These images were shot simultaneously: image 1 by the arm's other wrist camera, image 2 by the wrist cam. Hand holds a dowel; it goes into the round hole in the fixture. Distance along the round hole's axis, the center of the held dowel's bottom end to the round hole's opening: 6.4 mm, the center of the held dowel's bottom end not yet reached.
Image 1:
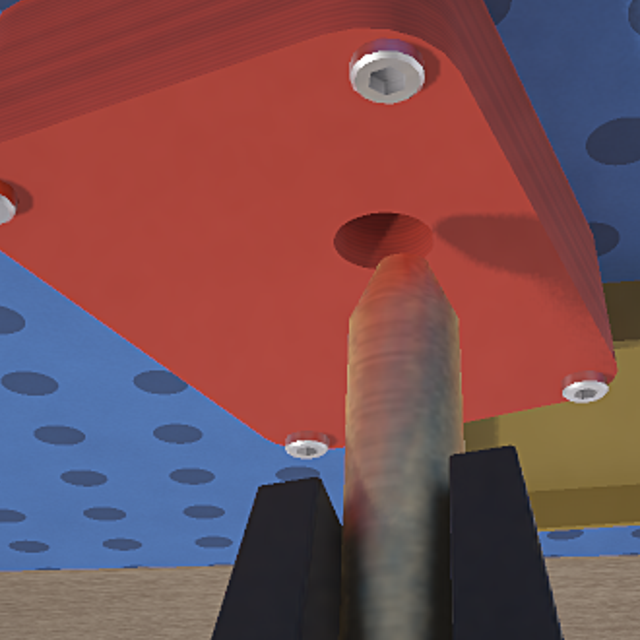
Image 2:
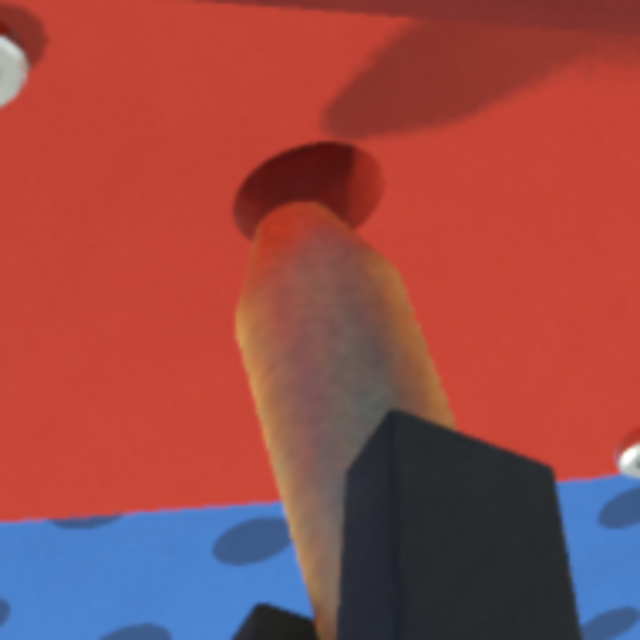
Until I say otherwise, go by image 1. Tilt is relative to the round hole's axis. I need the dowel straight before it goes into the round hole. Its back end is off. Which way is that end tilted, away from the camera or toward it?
Away from the camera.
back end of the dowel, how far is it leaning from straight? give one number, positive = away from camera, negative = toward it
+2°
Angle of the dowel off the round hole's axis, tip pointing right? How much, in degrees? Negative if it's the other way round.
+1
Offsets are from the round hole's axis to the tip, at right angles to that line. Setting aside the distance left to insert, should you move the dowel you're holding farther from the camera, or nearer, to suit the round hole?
Farther
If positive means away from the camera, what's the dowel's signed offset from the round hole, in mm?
-4.9 mm
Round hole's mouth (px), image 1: x=384, y=242
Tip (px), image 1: x=403, y=266
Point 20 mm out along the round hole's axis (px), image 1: x=387, y=413
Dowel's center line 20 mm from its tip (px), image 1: x=404, y=460
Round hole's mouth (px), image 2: x=309, y=198
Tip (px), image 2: x=294, y=227
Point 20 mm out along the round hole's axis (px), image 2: x=386, y=432
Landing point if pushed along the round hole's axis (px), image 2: x=272, y=159
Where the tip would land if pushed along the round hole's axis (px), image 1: x=402, y=215
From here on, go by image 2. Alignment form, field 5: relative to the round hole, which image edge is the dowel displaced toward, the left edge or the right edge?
Left edge
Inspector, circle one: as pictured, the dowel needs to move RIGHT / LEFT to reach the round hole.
Right
